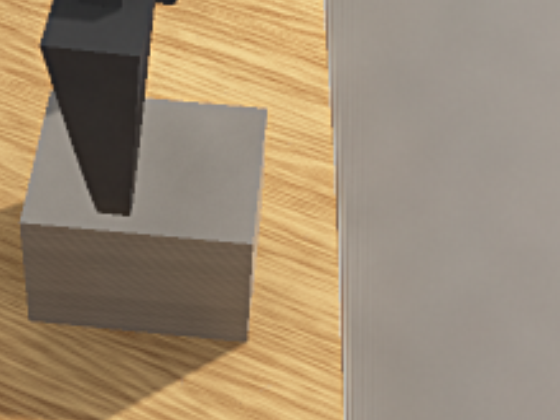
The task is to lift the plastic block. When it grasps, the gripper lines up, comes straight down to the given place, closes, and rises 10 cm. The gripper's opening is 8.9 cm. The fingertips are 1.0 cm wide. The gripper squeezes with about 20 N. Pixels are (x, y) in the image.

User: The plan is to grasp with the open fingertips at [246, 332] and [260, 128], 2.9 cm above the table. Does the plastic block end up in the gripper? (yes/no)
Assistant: yes
